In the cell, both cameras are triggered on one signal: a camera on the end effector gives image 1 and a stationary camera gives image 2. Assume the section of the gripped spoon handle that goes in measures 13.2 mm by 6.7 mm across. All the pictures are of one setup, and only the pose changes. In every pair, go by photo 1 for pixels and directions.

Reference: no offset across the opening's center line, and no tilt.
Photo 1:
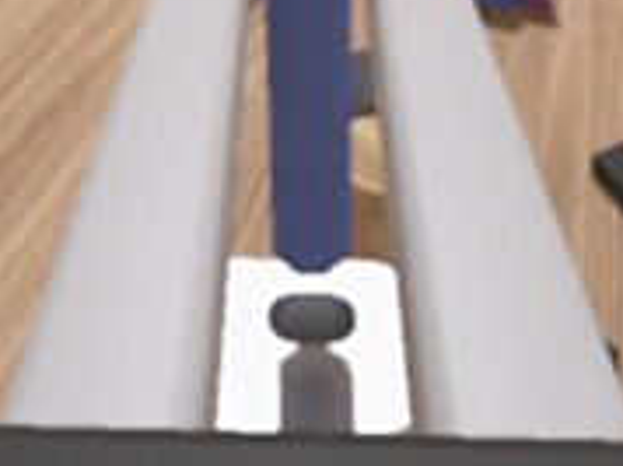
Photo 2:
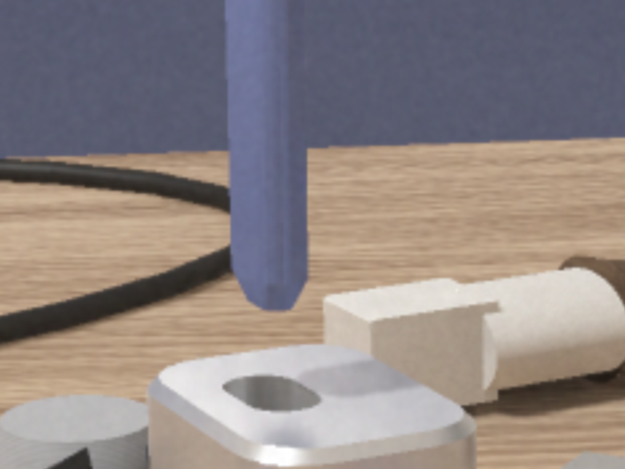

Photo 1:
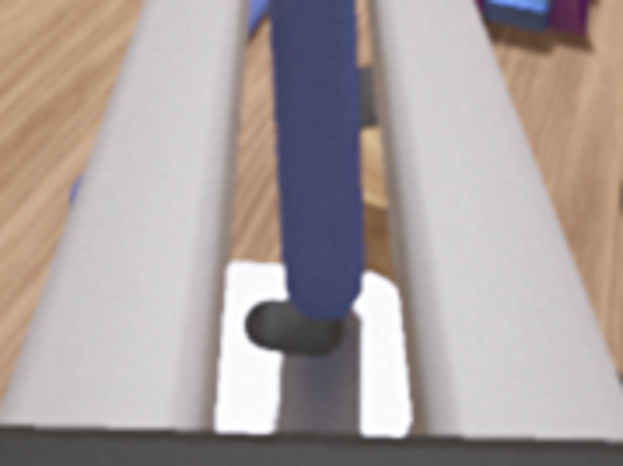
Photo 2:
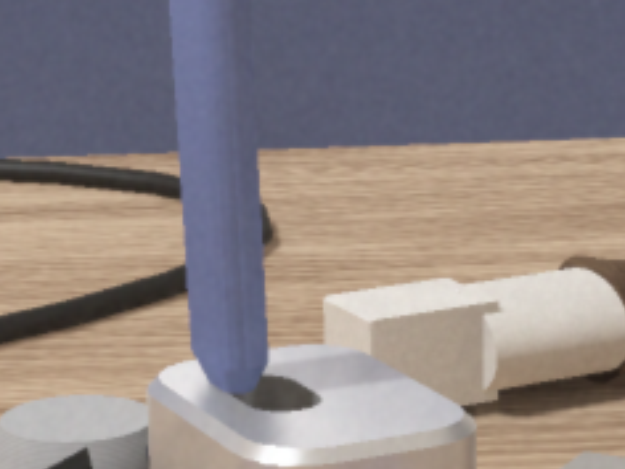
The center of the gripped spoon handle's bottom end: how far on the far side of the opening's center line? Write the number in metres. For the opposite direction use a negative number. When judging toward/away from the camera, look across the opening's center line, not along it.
0.0030
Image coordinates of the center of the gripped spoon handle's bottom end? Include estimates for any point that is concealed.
x=324, y=307
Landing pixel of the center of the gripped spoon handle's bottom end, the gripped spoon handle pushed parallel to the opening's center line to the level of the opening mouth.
x=324, y=309
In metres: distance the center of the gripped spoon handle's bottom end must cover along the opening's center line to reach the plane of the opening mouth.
0.0003 m

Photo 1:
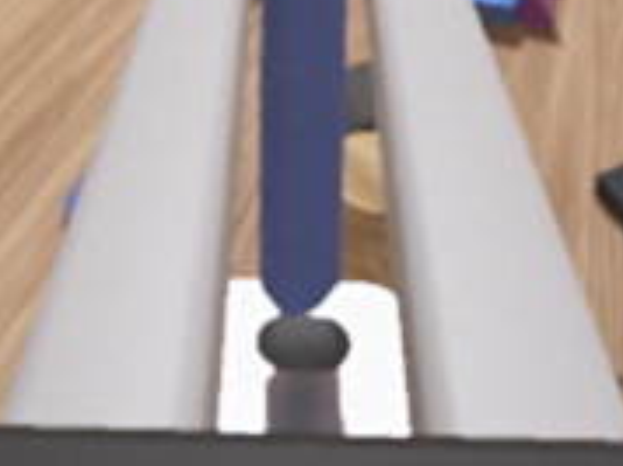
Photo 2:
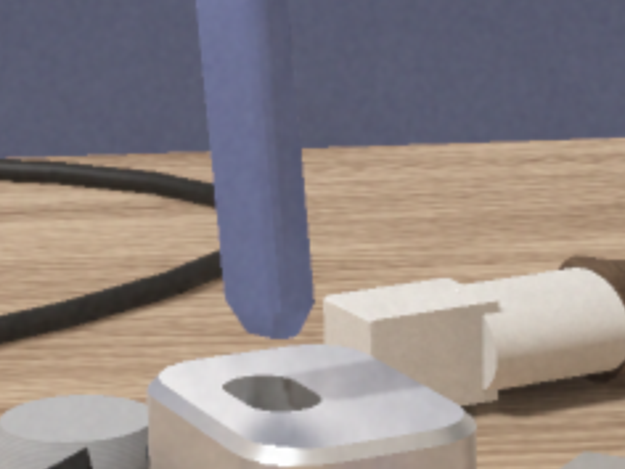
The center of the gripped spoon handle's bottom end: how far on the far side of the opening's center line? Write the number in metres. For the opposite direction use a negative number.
0.0000
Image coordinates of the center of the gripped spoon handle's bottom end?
x=300, y=303
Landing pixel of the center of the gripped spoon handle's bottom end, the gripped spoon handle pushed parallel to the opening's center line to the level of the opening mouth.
x=300, y=341
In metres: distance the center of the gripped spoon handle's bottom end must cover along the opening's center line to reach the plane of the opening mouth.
0.0080 m

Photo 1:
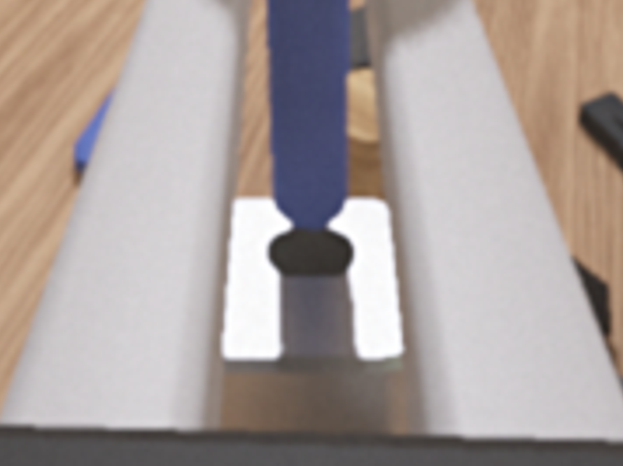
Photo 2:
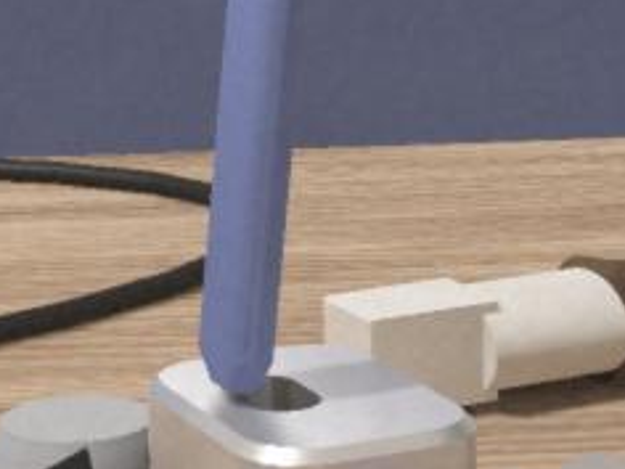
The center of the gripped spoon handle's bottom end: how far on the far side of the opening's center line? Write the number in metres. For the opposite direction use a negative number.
0.0053
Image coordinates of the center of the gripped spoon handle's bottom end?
x=309, y=217
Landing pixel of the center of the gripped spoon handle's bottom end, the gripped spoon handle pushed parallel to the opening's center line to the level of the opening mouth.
x=309, y=225
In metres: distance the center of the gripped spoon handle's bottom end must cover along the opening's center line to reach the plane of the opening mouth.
0.0018 m

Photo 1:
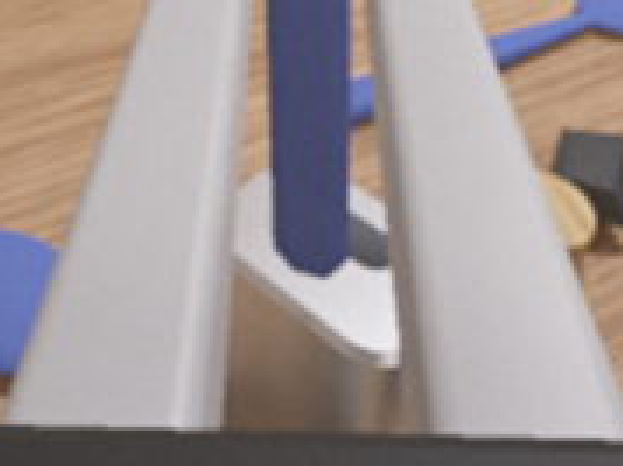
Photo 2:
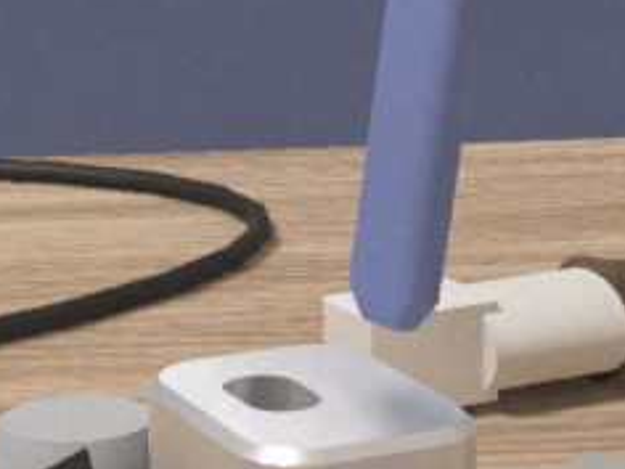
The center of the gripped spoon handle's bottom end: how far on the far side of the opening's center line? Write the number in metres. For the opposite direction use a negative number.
-0.0151
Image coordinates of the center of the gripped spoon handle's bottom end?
x=311, y=265
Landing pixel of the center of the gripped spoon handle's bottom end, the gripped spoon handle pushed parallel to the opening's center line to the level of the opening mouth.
x=307, y=298
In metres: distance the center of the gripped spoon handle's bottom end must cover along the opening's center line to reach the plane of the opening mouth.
0.0066 m
